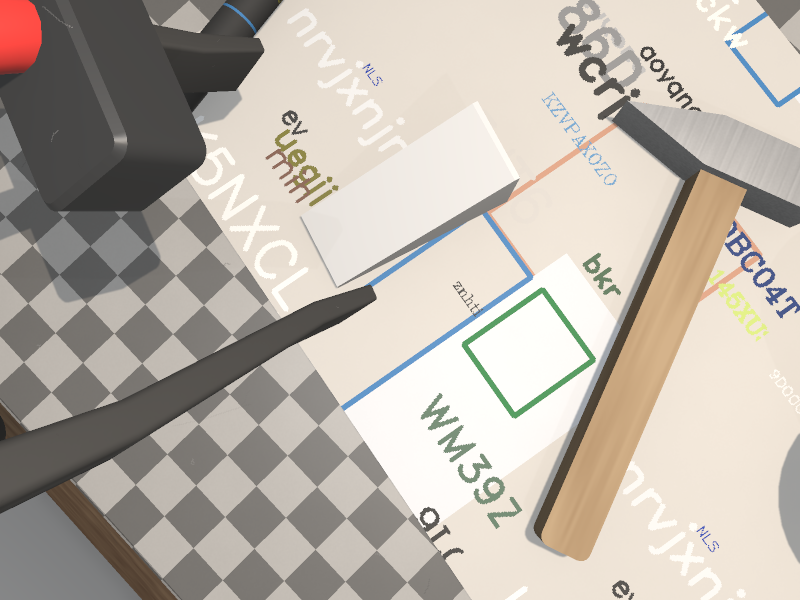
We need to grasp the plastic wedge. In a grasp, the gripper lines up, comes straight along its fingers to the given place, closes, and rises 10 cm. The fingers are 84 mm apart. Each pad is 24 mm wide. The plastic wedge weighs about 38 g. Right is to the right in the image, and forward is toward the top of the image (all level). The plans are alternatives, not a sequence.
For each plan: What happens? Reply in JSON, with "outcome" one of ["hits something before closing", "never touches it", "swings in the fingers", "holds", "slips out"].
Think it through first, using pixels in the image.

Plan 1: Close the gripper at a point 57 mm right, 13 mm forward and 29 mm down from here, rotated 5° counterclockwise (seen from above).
Open fingertips: [407, 77] and [521, 267]
Their height above the table: 16 mm
Way in: clear.
The fingers overlap it by 19 mm from their tips.
Width at the pads: 31 mm
Once gripped, the pads press on it head-on.
Weight: about 38 g
Center of mass: [428, 189]
The pads can hold that.
Answer: {"outcome": "holds"}

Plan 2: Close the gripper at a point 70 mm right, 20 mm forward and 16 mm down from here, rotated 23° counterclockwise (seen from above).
Open fingertips: [416, 64] and [593, 218]
Their height above the table: 28 mm
Way in: clear.
The fingers overlap it by 14 mm from their tips.
Width at the pads: 35 mm
Once gripped, the pads press on it about 10° from head-on.
Weight: about 38 g
Center of mass: [428, 189]
The pads can hold that.
Answer: {"outcome": "holds"}

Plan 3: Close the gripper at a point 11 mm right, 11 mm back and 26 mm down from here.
Open fingertips: [294, 131] and [387, 337]
Their height above the table: 19 mm
Way in: clear.
Between the pads: nothing. They close 6 mm short of it.
Answer: {"outcome": "never touches it"}

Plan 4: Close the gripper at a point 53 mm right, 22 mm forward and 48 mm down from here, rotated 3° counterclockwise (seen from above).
Open fingertips: [400, 73] and [499, 254]
Their height above the table: -3 mm
Way in: a finger hits the table at [456, 288].
Answer: {"outcome": "hits something before closing"}

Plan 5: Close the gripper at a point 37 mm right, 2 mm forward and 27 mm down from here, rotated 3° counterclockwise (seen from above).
Open fingertips: [359, 99] and [464, 298]
Their height above the table: 18 mm
Way in: clear.
The fingers overlap it by 7 mm from their tips.
Width at the pads: 30 mm
Once gripped, the pads press on it head-on.
Weight: about 38 g
Center of mass: [428, 189]
The pads can hold that.
Answer: {"outcome": "holds"}

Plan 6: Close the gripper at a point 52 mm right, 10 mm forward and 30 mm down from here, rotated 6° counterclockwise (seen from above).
Open fingertips: [392, 84] and [509, 272]
Their height above the table: 15 mm
Way in: clear.
The fingers overlap it by 17 mm from their tips.
Width at the pads: 32 mm
Once gripped, the pads press on it head-on.
Weight: about 38 g
Center of mass: [428, 189]
The pads can hold that.
Answer: {"outcome": "holds"}
